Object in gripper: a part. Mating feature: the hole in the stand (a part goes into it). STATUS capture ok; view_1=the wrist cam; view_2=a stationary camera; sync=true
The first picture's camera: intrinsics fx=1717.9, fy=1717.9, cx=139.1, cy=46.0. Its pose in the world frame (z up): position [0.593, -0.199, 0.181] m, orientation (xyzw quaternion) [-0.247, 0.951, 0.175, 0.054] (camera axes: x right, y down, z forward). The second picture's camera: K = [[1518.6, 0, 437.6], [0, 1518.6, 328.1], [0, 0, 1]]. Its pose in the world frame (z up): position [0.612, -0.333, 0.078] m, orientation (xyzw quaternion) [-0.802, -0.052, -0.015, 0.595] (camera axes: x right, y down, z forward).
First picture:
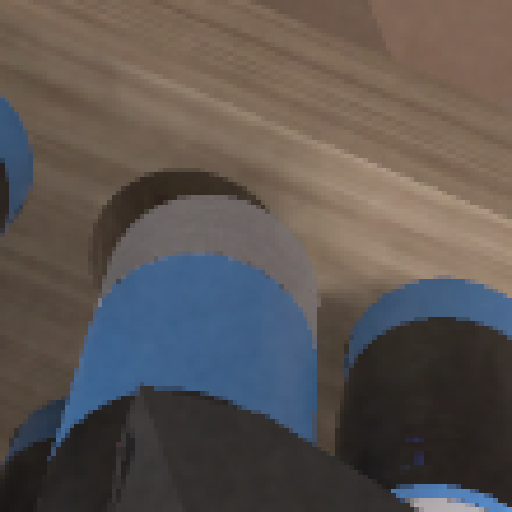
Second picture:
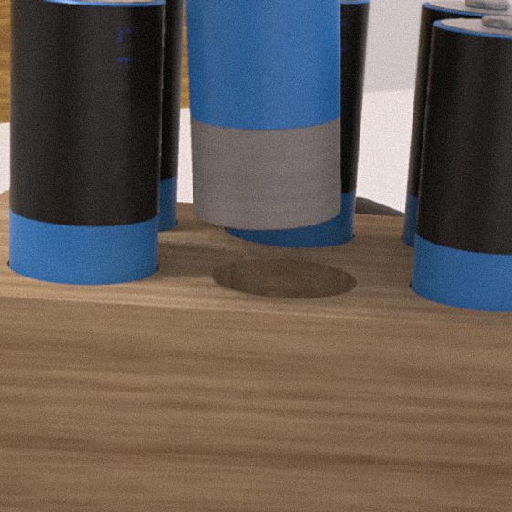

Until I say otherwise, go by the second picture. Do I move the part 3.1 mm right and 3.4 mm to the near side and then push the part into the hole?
Not yet. That move goes the wrong way. Swing the part's back end 4 deg right and 3 deg to the far side, pivoting on its tip. Shift the part 3.1 mm right and 3.4 mm to the far side. Then push it straight in.
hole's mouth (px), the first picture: [188, 263]
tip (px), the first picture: [211, 292]
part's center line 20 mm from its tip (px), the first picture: [195, 389]
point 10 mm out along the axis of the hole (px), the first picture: [172, 305]
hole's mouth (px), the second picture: [284, 277]
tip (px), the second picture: [267, 211]
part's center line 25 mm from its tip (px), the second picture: [263, 35]
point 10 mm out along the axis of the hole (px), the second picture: [288, 211]
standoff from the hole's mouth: 10.6 mm
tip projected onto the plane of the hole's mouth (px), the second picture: [263, 282]
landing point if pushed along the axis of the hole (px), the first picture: [226, 247]
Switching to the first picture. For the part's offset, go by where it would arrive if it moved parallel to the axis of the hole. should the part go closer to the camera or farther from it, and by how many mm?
farther from the camera, 3.3 mm
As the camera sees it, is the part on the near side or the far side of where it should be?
the near side
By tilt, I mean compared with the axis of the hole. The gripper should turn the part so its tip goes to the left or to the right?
So the tip goes to the right.
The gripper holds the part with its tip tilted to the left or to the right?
The tip is tilted to the left.
